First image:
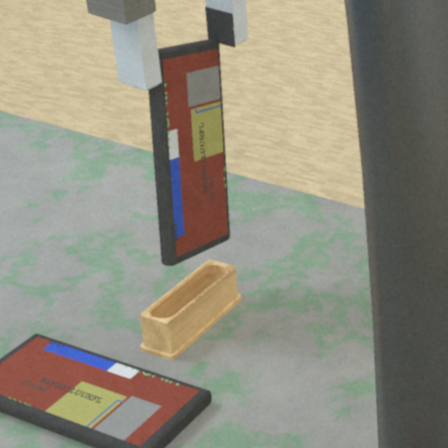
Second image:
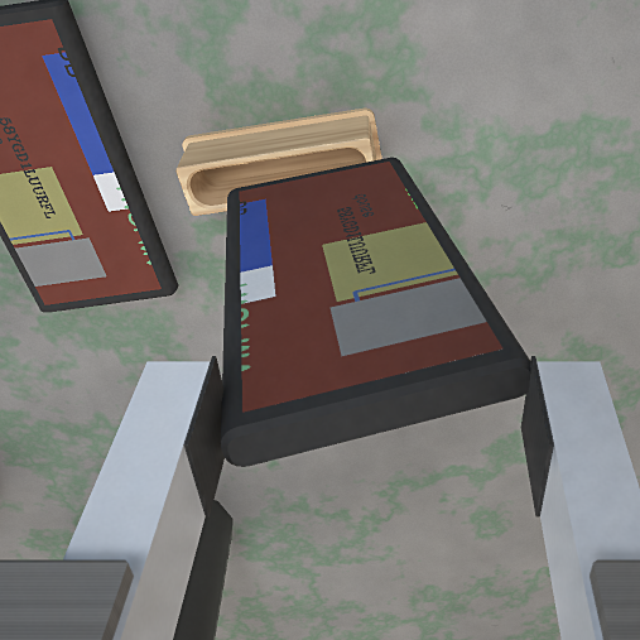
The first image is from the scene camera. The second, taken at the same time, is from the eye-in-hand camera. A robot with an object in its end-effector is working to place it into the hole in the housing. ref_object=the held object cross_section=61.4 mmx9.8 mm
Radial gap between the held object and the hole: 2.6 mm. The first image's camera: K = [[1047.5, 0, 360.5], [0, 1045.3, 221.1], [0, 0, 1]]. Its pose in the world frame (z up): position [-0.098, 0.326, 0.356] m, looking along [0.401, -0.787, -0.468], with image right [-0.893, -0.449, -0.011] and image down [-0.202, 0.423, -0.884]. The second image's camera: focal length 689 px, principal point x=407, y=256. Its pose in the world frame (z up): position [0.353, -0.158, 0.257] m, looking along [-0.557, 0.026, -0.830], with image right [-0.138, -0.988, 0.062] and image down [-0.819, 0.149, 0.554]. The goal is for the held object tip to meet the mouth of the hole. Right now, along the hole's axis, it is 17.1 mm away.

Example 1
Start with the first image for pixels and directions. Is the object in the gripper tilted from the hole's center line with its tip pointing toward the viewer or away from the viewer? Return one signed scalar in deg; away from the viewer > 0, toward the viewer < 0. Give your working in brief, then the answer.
Tip at x=197, y=251
50 mm back along its center line: x=192, y=172
If it were straight, that would be at x=190, y=177
The difference has a component of 6.9 px away from the viewer
At about 0.71 px/mm, that's 6.9 / 0.71 = 9.7 mm
Its rear end leans asin(9.7 / 50) = 11° that way, so its tip points toward the viewer
Answer: -11

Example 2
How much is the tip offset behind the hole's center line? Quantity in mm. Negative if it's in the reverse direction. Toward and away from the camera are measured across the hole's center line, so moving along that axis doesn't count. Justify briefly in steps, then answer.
The first image: tip at x=197, y=251, hole at x=189, y=289
The second image: tip at x=316, y=184, hole at x=278, y=178
Let g be the gap along the axis, d the offset away from the first image's camera, and s the offset to the right in the first image
s ≈ 6.8 mm
In the first image it looks 22.4 mm out along the axis: 0.86 g + 0.52 d = 22.4
In the second image it looks -0.8 mm out along the axis: 0.47 g - 0.78 d + 0.42 s = -0.8
Solving: g = 17.0 mm, d = 14.9 mm
Answer: 14.9

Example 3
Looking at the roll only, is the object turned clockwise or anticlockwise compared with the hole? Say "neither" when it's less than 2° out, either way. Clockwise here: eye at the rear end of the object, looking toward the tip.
neither

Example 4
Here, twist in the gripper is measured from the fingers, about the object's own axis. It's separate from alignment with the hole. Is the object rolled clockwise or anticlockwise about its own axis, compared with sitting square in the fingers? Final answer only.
anticlockwise

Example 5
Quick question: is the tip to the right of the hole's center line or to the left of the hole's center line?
right

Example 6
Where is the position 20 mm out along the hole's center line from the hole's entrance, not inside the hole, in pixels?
x=186, y=260

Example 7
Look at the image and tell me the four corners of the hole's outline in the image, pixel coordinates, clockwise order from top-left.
x=145, y=313, x=210, y=261, x=230, y=267, x=167, y=319

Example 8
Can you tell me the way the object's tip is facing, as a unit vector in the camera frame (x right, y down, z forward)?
[0.02, 0.96, 0.29]

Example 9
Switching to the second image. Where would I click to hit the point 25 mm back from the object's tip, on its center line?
x=324, y=212

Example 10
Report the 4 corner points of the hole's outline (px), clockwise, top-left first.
x=184, y=174, x=362, y=146, x=369, y=182, x=197, y=209

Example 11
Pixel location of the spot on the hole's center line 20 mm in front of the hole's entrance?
x=273, y=204

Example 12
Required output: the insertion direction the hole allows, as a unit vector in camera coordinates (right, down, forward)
[-0.06, -0.55, 0.83]

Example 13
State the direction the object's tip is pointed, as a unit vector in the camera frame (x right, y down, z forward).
[-0.22, -0.44, 0.87]

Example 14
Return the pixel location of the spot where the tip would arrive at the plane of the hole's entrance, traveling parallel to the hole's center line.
x=318, y=162

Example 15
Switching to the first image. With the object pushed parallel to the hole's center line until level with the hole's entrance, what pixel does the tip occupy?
x=199, y=275

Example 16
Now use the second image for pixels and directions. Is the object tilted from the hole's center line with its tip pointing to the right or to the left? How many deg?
7° left
